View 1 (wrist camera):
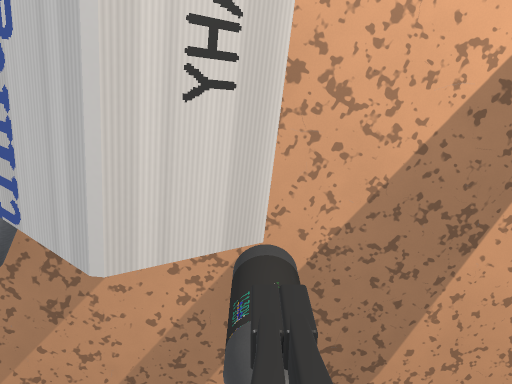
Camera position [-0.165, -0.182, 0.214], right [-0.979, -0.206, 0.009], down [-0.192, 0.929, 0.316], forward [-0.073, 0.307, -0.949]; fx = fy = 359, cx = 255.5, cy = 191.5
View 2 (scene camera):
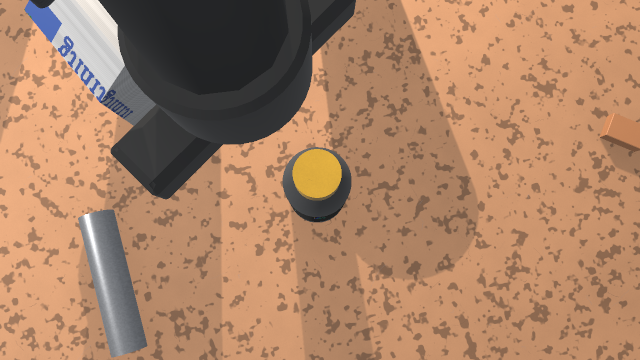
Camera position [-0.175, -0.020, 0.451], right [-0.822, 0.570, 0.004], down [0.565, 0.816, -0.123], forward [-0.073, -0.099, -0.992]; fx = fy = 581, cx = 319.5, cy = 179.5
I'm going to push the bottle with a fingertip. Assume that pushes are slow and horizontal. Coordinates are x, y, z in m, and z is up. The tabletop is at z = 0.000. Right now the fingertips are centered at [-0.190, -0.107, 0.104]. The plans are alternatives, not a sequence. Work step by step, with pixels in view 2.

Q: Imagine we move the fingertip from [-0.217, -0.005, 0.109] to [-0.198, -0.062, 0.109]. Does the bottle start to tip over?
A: Center of mass: [317, 186]
Path: [391, 231] to [310, 171]
The push is 0.109 m up, and the edge of the base is 0.022 m past the center of mass.
Tipping takes table friction over about 0.2, and most tables have more.
Answer: Yes

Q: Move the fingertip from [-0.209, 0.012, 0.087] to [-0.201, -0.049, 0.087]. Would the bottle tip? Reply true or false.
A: Center of mass: [317, 186]
Path: [392, 262] to [325, 189]
The push is 0.087 m up, and the edge of the base is 0.022 m past the center of mass.
Tipping takes table friction over about 0.3, and most tables have more.
Answer: true
